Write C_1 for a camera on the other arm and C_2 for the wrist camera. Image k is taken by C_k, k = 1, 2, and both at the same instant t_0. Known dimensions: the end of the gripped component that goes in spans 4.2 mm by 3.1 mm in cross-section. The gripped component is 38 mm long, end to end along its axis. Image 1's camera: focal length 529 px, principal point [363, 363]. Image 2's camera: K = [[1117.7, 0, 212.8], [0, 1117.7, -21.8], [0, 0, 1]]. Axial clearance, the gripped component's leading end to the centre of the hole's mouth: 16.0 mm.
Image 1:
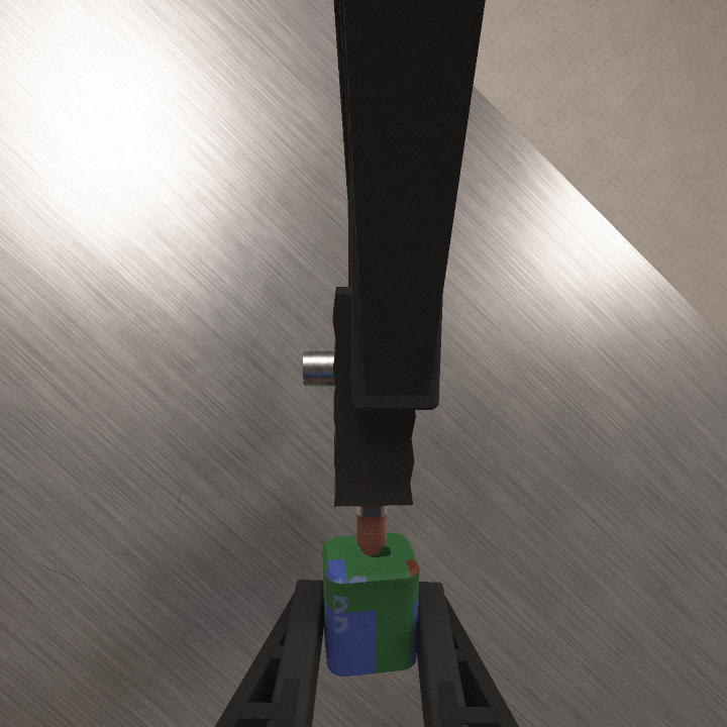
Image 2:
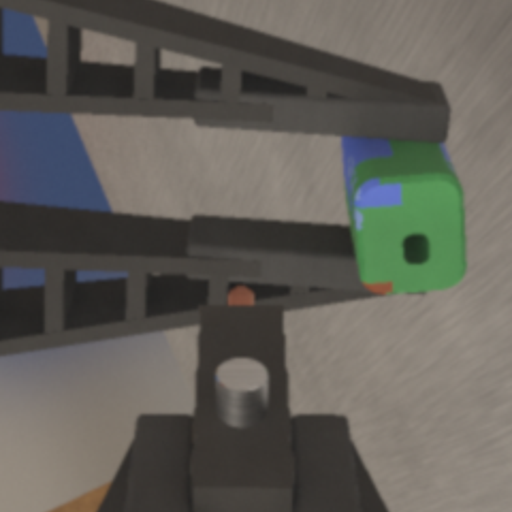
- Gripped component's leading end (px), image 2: [241, 295]

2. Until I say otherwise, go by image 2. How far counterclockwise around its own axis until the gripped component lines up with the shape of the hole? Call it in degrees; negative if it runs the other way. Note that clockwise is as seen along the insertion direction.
5

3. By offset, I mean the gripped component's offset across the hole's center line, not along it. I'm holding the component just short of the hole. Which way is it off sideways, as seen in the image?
Left.

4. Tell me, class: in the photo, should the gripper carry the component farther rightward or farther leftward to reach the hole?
It should carry it farther rightward.
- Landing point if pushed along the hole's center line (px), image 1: [370, 644]

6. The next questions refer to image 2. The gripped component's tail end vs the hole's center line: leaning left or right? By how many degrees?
0°
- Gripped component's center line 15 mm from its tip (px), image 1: [371, 455]
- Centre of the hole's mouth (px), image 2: [416, 249]
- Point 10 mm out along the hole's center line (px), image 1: [379, 505]
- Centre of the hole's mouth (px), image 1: [378, 551]
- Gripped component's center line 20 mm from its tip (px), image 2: [241, 402]
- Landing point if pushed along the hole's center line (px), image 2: [240, 229]

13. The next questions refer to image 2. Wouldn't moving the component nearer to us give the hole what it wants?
No

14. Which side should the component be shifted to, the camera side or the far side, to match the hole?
The far side, 6.6 mm.
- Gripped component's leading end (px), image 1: [371, 551]
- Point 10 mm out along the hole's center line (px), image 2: [428, 290]

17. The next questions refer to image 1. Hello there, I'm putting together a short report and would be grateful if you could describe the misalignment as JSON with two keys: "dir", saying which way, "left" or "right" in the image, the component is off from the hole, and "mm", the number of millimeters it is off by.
{"dir": "left", "mm": 1.3}
